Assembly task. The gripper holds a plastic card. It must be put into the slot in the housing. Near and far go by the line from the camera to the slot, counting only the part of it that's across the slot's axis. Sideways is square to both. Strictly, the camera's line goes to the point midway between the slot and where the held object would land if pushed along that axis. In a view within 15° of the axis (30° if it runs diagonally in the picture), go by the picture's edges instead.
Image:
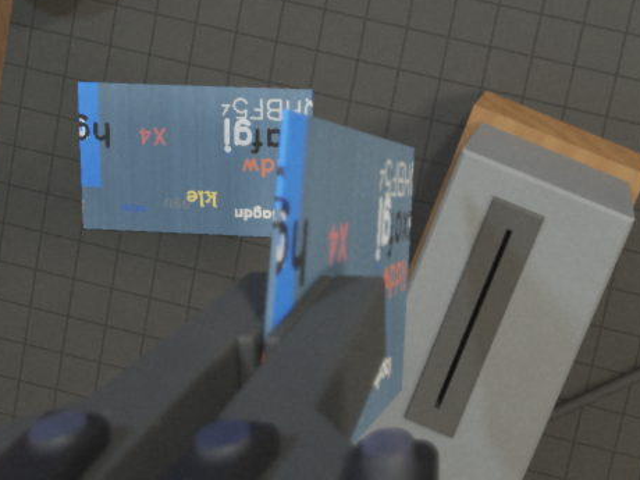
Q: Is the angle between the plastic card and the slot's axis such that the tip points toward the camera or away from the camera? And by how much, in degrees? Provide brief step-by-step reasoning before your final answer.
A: Tip at (406, 265)
50 mm back along its center line: (346, 290)
If it were straight, that would be at (337, 375)
The difference has a component of 73.6 px toward the camera
At about 5.57 px/mm, that's 73.6 / 5.57 = 13.2 mm
Its tail end leans asin(13.2 / 50) = 15° that way, so its tip points away from the camera
So: 15° away
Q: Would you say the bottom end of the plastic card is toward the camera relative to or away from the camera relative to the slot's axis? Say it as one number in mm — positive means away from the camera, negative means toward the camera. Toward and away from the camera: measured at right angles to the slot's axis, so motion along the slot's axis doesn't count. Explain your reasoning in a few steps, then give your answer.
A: Tip at (406, 265), slot at (472, 320)
Gap along the axis ≈ 29.4 mm
Pushed straight in, it lands at (432, 225)
Its miss has a component of 68.9 px toward the camera
Scale that way ≈ 3.56 px/mm
Offset = 68.9 / 3.56 = 19.4 mm
So: -19.4
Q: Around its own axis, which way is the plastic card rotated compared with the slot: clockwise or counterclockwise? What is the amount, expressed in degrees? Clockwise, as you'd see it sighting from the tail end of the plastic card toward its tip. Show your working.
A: Across its tip, its midline runs from (400, 383) to (412, 154)
Matched to the slot, that would run from (359, 373) to (451, 162)
So it's rolled about 21° counterclockwise
So: 21° counterclockwise
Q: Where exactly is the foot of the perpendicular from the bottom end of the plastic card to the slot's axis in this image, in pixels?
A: (453, 375)
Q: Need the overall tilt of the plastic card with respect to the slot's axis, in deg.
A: 16
